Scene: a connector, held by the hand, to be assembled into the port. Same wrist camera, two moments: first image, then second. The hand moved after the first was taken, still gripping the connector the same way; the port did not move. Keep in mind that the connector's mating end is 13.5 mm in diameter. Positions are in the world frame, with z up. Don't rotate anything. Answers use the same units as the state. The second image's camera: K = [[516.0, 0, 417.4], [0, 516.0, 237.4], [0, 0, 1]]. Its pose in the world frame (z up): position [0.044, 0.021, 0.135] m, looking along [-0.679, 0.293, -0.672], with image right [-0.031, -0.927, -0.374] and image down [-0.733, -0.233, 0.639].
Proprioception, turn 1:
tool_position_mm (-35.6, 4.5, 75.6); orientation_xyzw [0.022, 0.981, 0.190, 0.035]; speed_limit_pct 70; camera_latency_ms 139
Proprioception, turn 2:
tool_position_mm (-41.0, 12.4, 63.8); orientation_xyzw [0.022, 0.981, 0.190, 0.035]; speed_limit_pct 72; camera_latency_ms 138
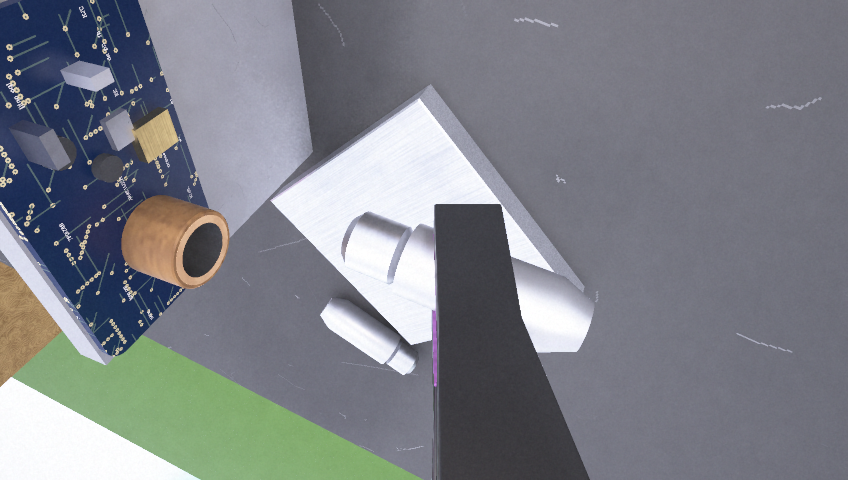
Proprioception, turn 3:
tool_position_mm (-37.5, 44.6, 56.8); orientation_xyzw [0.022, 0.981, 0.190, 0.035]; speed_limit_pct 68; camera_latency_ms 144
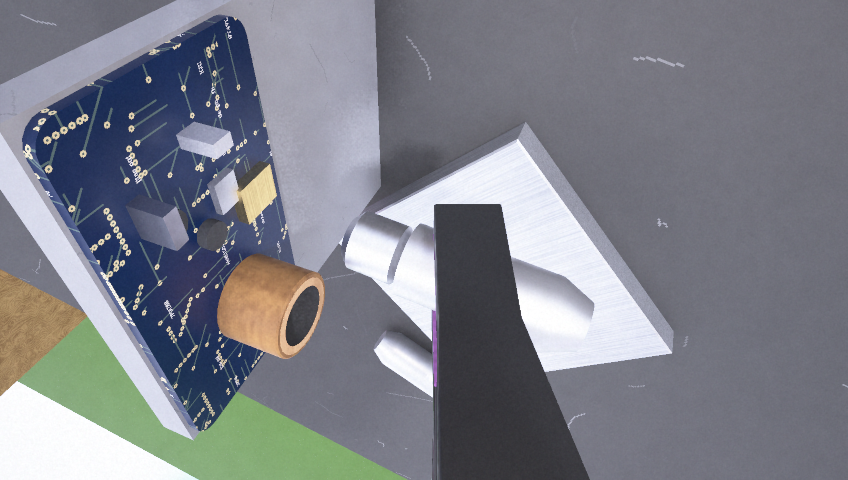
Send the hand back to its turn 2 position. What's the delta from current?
(-3.5, -32.2, 7.0)
